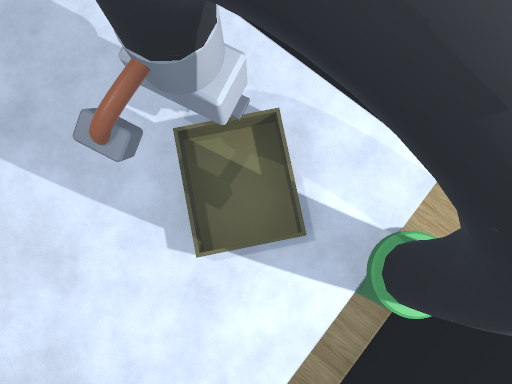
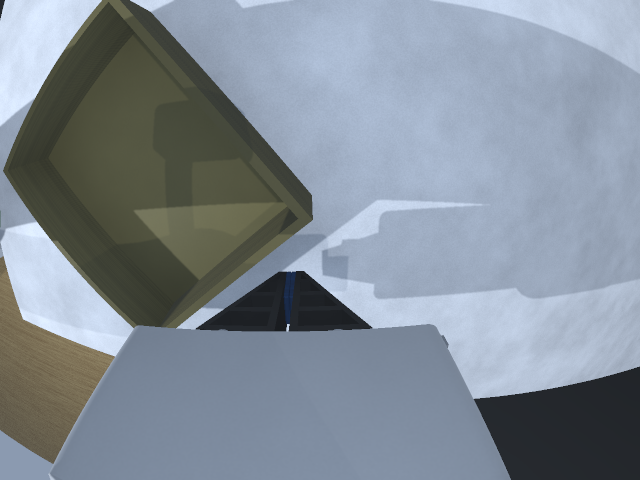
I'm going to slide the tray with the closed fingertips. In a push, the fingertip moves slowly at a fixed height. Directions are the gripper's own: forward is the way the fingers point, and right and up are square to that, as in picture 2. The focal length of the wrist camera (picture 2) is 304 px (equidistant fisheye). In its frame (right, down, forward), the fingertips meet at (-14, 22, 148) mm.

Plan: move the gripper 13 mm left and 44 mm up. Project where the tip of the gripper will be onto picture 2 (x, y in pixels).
(259, 197)

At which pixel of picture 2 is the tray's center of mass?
(140, 174)

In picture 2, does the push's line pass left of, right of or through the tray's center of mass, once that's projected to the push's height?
Right of it

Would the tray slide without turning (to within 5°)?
No.
